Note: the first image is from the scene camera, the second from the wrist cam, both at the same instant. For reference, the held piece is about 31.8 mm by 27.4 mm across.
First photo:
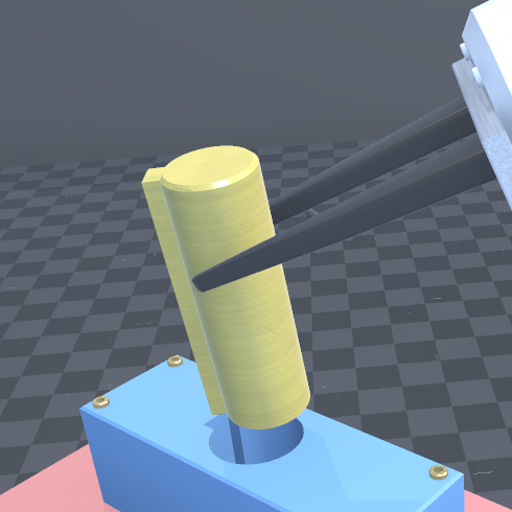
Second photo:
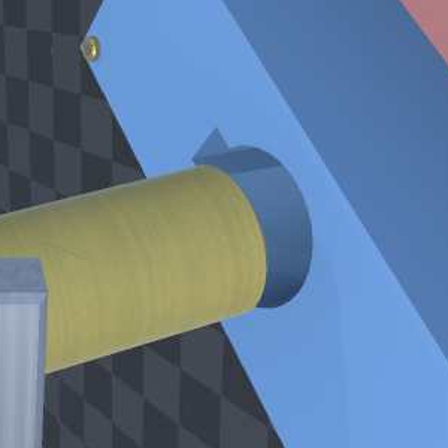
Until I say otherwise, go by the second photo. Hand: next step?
Swing the held piece's rear end 3° up in the image and 6° towards the camera, pivoting on its leading end. Turn it 39° clockwise, as seen from its rear end. Move the held piece 5 mm away from the camera. Then guide it straight in.
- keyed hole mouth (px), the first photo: (256,435)
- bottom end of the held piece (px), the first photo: (269,404)
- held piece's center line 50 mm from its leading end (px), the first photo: (235,272)
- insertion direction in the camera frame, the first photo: [0.05, 0.87, 0.49]
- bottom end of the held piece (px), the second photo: (223,238)
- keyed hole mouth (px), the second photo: (250,227)
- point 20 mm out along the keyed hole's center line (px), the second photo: (162,245)
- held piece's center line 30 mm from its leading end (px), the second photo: (70,280)
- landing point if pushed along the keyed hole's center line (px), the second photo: (271,228)
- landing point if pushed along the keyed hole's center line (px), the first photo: (272,432)
